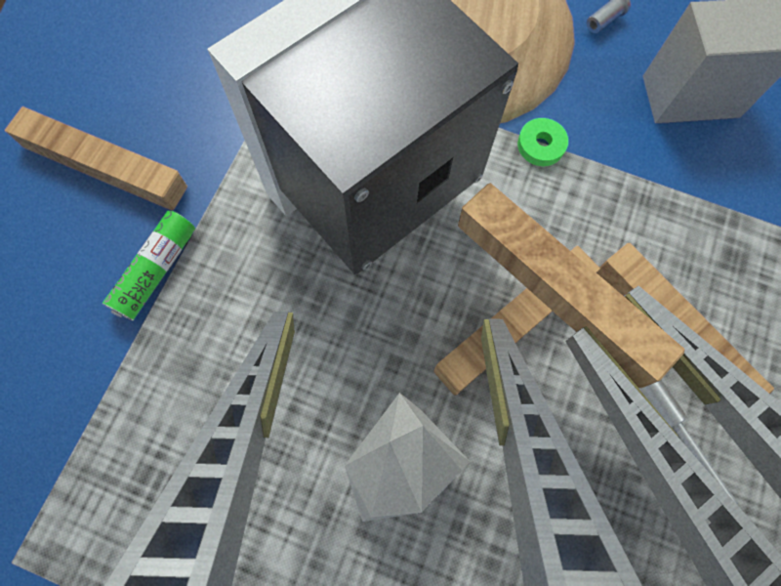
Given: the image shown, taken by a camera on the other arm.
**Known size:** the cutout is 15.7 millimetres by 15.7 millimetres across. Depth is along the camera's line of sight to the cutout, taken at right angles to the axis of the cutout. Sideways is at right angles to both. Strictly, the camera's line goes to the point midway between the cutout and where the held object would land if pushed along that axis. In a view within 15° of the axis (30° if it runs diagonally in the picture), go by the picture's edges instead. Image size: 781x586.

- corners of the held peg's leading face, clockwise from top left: (462, 206), (487, 183), (482, 201), (458, 223)
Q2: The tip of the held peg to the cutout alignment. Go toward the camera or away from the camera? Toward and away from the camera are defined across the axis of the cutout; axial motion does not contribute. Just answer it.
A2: away
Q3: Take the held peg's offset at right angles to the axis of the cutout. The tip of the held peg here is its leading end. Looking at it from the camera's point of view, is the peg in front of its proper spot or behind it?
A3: front
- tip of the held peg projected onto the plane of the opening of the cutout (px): (440, 170)
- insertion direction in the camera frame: [-0.65, -0.73, 0.22]
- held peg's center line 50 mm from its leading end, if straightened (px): (572, 306)
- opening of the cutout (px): (434, 180)
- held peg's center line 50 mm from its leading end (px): (580, 298)
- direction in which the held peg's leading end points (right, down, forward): [-0.70, -0.68, 0.22]
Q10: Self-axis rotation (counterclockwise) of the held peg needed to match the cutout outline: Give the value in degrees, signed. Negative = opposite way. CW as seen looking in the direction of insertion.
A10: 0
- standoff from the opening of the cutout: 17.4 mm
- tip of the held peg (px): (472, 203)
